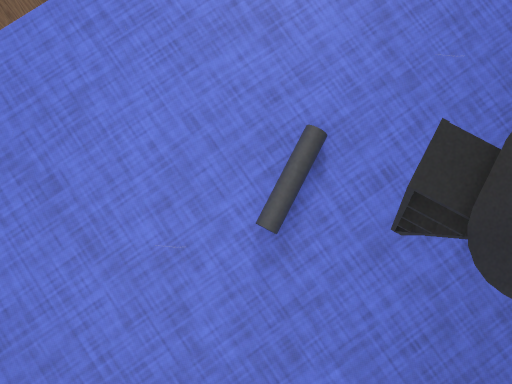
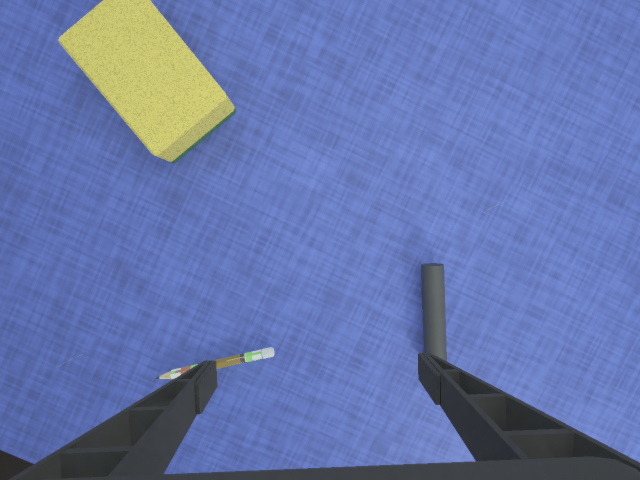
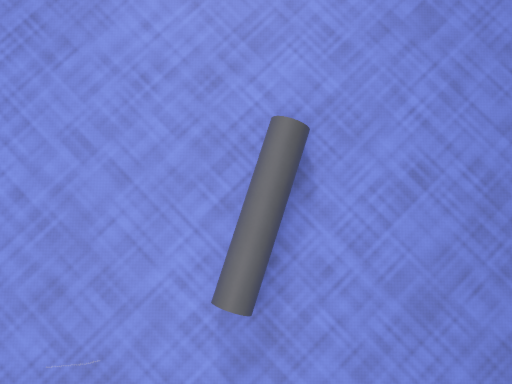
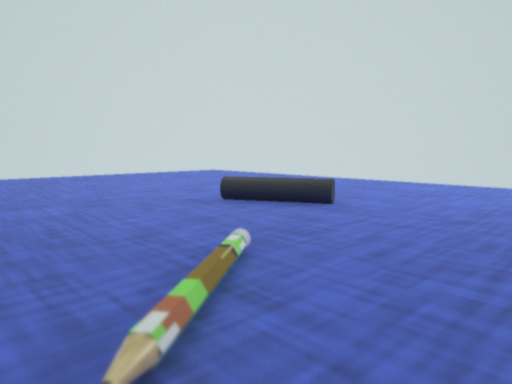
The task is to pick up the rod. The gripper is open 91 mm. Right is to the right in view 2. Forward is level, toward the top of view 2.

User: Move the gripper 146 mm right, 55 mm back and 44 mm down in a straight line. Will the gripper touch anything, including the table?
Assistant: No.
